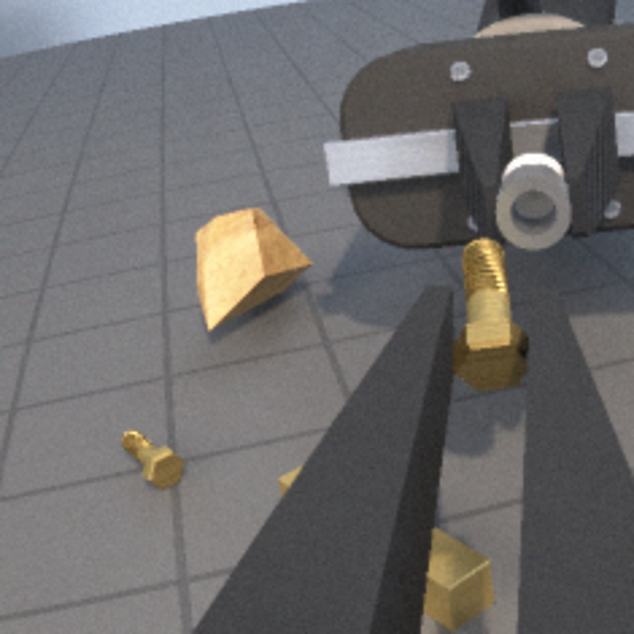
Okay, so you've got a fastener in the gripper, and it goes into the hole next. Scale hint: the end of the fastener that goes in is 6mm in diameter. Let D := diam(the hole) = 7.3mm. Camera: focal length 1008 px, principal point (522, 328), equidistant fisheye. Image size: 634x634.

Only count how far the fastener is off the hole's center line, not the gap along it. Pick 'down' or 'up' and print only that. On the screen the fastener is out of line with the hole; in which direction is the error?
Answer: down

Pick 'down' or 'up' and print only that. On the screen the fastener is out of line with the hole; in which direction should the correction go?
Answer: up

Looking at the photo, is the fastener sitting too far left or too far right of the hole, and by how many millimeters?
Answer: Too far left, 6.9 mm

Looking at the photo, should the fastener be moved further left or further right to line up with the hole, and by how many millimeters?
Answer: Further right, 6.9 mm

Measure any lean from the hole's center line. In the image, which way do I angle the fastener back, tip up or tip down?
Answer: Tip down

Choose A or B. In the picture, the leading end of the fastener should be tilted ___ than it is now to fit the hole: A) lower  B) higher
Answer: A

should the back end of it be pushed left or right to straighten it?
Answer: left

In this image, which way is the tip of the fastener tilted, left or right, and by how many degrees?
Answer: Left, 6 degrees
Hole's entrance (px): (533, 213)
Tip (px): (483, 253)
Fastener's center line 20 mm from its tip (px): (492, 360)
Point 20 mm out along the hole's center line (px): (532, 243)
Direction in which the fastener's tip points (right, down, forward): [-0.09, -0.73, 0.68]
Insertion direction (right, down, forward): [0.02, -0.32, 0.95]
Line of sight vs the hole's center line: 12°

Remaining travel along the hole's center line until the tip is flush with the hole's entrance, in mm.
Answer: Can't tell exactly from nearly end-on: about 12 to 28 mm. A side view would help.
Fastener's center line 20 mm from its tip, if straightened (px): (474, 294)
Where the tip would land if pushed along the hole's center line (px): (489, 225)
